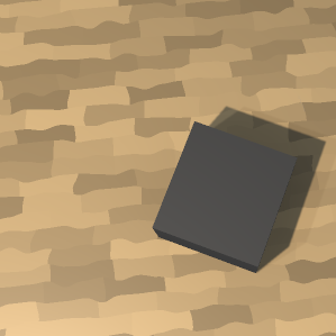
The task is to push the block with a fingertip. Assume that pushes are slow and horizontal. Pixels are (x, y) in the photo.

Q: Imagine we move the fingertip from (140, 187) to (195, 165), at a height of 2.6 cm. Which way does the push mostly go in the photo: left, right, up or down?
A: right

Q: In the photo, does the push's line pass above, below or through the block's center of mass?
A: Above it

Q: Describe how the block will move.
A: It slides, and turns clockwise by about 20° (seen from above).
